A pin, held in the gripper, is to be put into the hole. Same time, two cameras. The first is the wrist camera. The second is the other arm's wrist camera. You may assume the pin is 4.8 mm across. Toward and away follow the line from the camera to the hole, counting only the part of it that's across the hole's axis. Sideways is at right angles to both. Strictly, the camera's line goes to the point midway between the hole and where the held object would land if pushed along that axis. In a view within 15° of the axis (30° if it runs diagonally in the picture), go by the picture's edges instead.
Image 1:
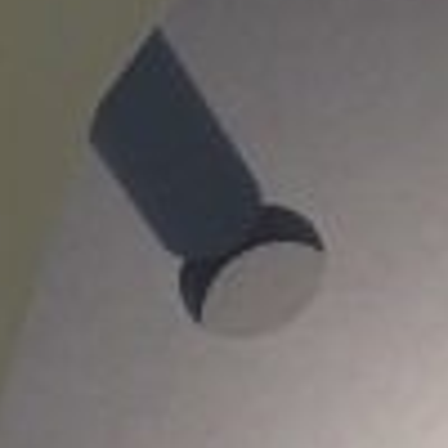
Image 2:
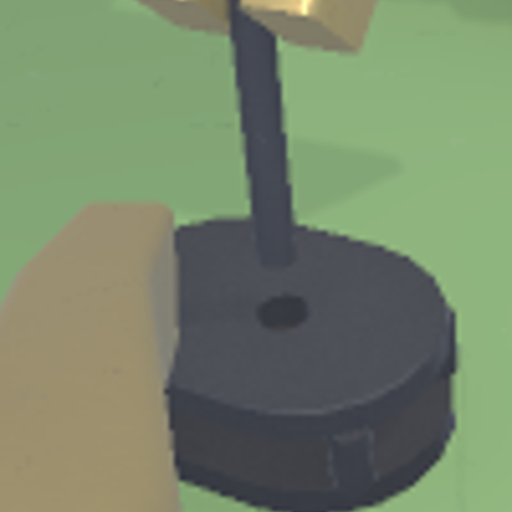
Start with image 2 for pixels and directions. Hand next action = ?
Swing the pin's back end 3.1° farther from the camera, pivoting on its bottom. Move the pin 0.6 mm closer to the camera. Then push it straight in.
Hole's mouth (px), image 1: (252, 270)
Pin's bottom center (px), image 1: (207, 210)
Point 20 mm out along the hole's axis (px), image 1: (135, 68)
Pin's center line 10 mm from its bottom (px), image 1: (135, 101)
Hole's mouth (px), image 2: (283, 312)
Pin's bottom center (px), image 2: (277, 256)
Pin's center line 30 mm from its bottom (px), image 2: (253, 36)
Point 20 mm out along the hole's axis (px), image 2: (261, 173)
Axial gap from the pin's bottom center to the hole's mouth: 7.9 mm
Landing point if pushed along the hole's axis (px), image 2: (285, 308)
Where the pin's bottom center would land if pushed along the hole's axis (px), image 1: (251, 285)
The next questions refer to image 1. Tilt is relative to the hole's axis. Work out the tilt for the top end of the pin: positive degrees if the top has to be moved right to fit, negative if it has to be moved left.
+1.8°
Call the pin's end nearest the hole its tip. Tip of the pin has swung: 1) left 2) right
2
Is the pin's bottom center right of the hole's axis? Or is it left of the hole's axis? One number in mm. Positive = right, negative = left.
-0.3
